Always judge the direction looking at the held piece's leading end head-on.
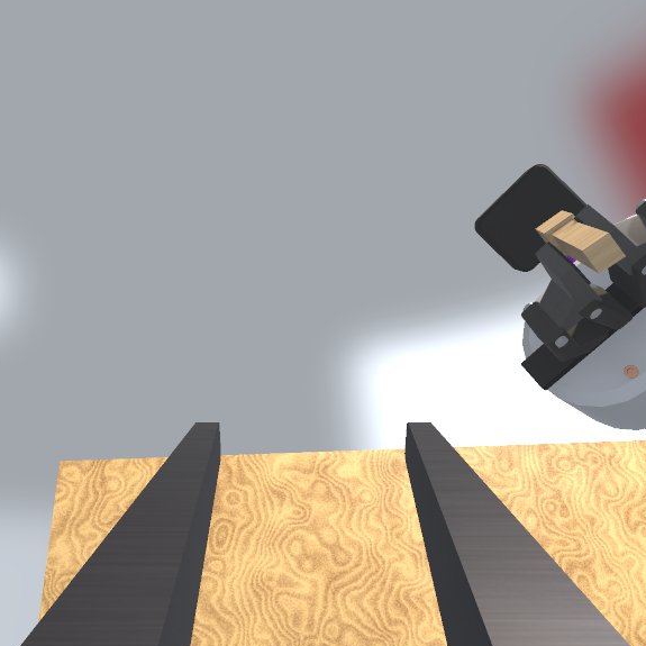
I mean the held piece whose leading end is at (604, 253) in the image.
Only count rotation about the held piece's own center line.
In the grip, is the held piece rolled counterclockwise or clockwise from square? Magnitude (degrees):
clockwise, 9°

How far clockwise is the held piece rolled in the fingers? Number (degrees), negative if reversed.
9
